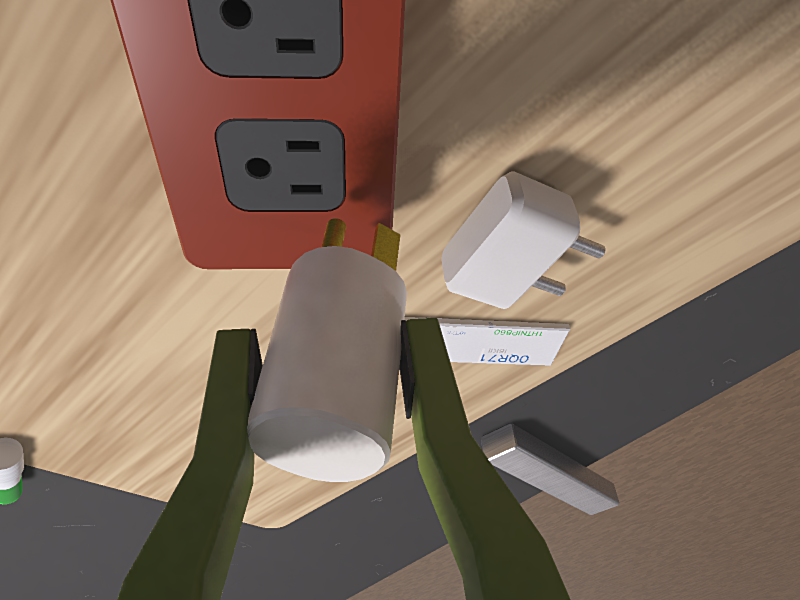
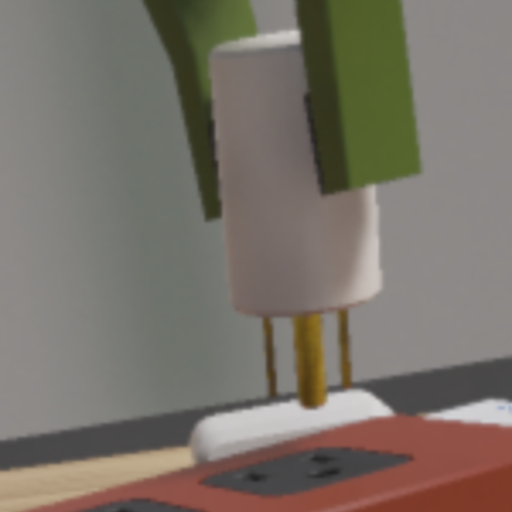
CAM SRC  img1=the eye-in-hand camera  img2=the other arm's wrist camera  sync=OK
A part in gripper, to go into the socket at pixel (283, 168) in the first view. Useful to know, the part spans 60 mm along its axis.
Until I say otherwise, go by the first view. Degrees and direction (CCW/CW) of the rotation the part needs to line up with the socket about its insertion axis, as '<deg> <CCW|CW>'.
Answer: 30.3 CCW
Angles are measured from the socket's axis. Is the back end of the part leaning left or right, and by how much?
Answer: Left, 8.1°
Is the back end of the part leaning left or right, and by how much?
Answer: Left, 8.1°
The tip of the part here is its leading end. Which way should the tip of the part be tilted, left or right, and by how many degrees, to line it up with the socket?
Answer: Left, 8.1 degrees
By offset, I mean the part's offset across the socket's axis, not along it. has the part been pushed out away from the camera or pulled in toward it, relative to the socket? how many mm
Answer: pushed out away from the camera, 12.9 mm
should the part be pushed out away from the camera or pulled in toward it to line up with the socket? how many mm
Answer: pulled in toward the camera, 12.9 mm
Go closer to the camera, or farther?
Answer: Closer.
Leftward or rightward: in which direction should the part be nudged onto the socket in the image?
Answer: Leftward
